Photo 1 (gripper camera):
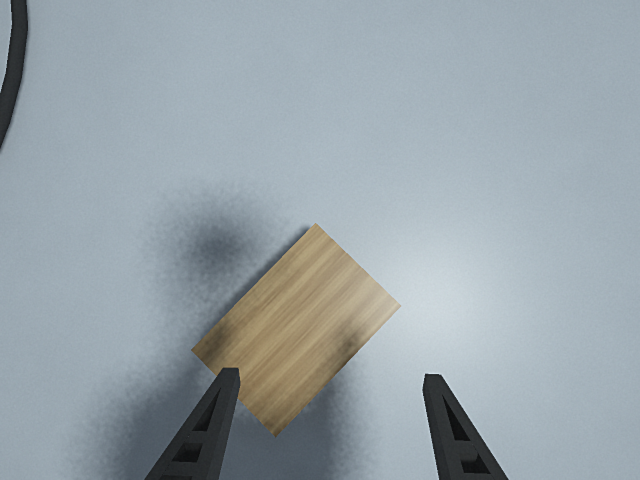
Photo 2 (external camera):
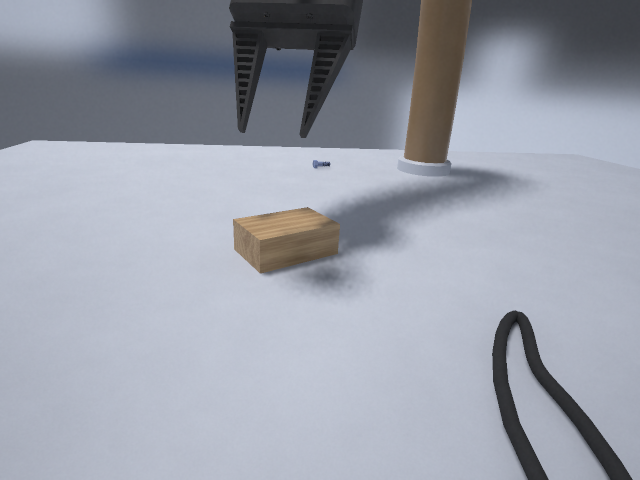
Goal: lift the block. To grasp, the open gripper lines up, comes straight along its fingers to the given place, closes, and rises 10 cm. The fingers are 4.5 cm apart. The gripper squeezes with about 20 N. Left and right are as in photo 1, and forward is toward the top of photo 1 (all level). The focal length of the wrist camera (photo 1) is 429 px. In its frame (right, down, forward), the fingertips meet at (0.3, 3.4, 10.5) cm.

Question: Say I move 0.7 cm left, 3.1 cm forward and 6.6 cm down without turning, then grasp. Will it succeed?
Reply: No
